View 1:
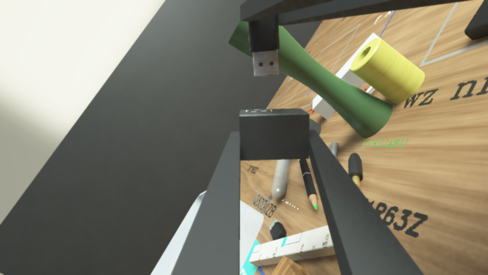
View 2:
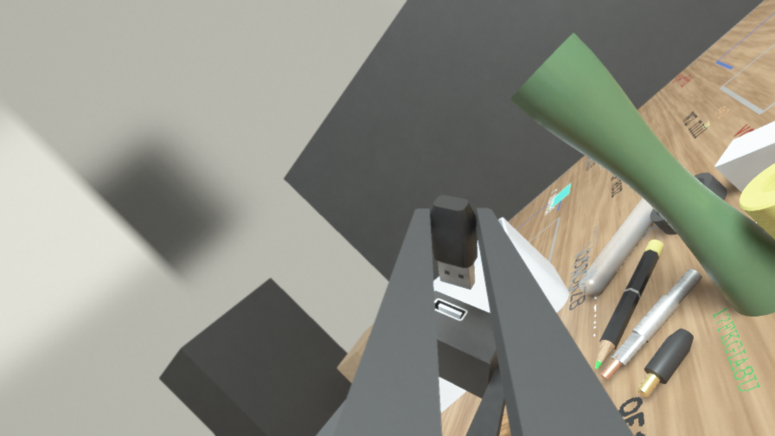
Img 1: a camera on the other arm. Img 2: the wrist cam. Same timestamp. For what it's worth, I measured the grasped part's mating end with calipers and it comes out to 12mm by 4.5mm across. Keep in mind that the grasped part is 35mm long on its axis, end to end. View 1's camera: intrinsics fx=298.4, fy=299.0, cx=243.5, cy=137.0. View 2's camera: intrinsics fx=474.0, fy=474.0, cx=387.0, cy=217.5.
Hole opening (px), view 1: (258, 110)
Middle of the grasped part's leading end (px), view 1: (266, 75)
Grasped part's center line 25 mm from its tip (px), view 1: (262, 23)
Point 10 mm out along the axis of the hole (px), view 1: (258, 91)
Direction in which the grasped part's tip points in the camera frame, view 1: [0.09, 0.96, 0.26]
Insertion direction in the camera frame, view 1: [0.03, 0.98, 0.21]
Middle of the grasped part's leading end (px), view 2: (457, 281)
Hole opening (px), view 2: (449, 309)
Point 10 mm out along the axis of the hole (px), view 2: (449, 290)
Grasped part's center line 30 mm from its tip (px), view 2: (451, 215)
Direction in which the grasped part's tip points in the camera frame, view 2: [0.15, 0.79, 0.59]
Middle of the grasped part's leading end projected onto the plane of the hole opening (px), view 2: (456, 316)
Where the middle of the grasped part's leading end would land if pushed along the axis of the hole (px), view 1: (266, 110)
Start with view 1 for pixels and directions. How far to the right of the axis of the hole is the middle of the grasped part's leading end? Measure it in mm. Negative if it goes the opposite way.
4.2
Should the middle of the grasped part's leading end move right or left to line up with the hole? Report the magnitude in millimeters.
Left, 4.2 mm
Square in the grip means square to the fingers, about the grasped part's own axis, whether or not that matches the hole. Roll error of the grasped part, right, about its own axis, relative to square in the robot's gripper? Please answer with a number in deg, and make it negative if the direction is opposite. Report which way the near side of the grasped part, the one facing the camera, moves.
-28
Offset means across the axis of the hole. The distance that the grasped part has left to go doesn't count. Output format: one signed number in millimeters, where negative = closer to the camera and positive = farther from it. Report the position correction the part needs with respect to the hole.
1.3
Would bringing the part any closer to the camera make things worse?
Yes
